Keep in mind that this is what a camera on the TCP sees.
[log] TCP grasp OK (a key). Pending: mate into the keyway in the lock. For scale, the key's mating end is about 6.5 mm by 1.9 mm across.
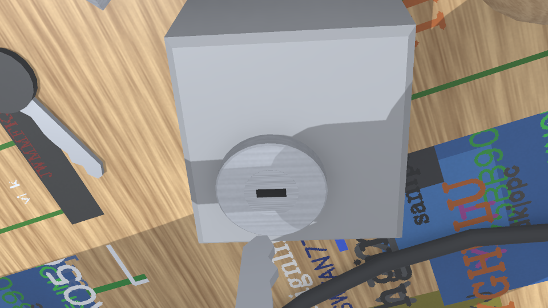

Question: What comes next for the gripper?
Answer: Move the key 0.11 cm to the right and 0.68 cm away from the viewer. Then guide it straight in.
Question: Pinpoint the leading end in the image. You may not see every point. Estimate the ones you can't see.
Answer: [262, 239]
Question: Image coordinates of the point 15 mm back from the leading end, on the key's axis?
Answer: [257, 299]
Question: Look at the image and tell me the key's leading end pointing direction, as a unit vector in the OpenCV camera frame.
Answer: [0.03, -0.51, 0.86]
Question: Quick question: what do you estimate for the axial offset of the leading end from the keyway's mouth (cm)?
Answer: 2.50 cm
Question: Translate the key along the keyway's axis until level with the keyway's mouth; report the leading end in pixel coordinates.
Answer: [268, 167]
